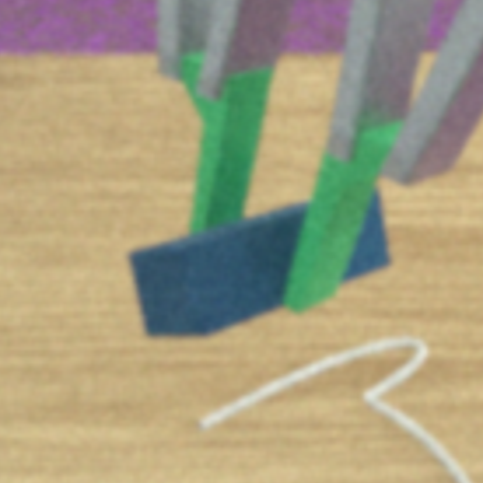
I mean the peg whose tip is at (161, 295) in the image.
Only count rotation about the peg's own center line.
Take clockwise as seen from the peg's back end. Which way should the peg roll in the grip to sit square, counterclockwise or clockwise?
counterclockwise
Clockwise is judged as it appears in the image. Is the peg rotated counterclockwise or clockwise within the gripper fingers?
counterclockwise
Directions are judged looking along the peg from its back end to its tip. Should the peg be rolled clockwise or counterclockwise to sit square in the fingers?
counterclockwise
